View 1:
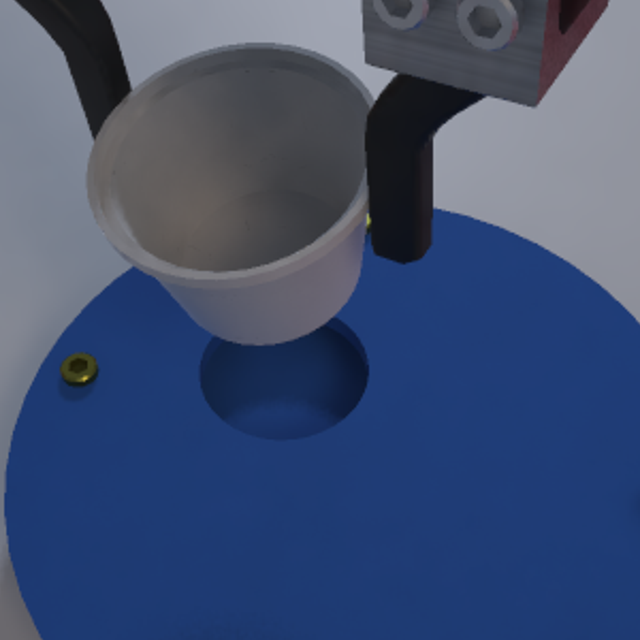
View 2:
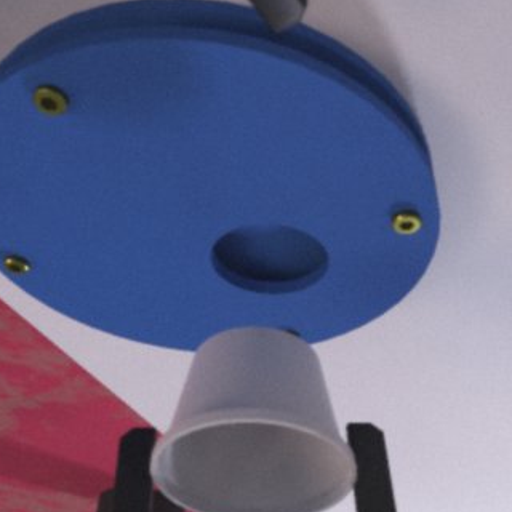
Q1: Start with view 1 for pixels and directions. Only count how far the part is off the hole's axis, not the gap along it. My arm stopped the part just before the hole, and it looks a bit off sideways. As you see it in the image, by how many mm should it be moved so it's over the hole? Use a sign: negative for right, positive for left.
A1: -1 mm
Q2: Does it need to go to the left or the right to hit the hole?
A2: right
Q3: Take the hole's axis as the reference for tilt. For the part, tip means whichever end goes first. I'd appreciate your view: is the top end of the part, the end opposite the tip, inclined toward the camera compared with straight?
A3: Yes
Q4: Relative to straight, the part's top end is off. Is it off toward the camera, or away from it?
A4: toward
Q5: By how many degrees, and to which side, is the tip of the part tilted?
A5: 8° to the right
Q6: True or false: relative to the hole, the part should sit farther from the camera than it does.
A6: True
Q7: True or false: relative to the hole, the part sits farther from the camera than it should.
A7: False
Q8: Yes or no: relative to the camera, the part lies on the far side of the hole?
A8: No
